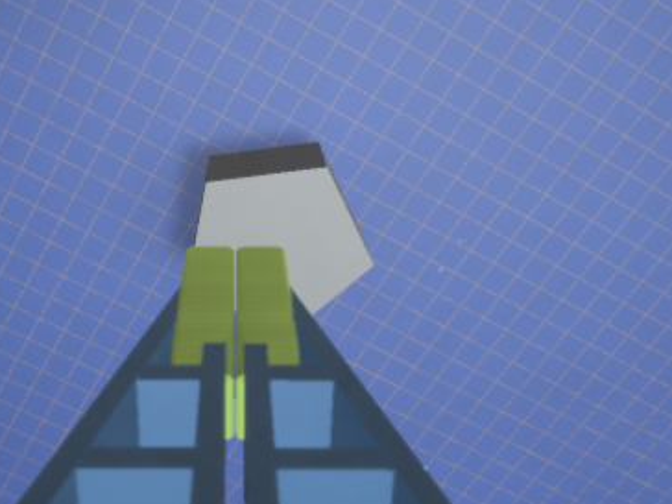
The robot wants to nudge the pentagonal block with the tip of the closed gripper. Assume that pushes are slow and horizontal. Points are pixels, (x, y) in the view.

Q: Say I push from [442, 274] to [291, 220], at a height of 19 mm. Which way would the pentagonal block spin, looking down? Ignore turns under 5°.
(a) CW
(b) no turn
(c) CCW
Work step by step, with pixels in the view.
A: In the view, it goes mostly left.
The center of mass is at [274, 232]. Projected to the push's height, it's at [275, 238].
The push's line passes above the center of mass.
Pushing left, above the center of mass, turns it counterclockwise.
Answer: c
